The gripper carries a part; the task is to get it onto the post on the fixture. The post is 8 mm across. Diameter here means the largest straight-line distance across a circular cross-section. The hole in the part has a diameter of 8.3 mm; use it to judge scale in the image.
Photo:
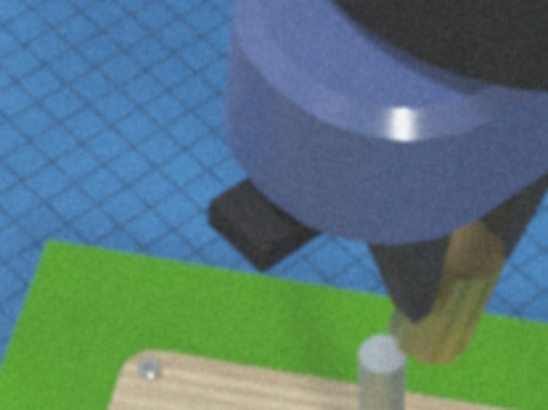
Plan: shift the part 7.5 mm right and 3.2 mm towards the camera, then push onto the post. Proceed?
No. That move goes the wrong way. Swing the part's tail end 14.2° left and 3.2° towards the camera, pivoting on its leading end. Move the part 7.5 mm left and 3.2 mm towards the camera. Then slide it straight on.
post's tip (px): (382, 353)
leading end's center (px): (427, 333)
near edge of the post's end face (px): (382, 373)
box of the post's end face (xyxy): [359, 335, 406, 372]
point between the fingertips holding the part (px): (451, 283)
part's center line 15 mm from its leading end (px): (451, 278)
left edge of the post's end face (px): (359, 353)
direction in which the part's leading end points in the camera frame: [-0.29, 0.65, 0.70]
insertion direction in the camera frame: [-0.04, 0.64, 0.77]
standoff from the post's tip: 1.8 mm
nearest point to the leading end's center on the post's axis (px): (382, 347)
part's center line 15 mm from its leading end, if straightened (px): (429, 279)
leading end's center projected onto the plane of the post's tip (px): (427, 339)
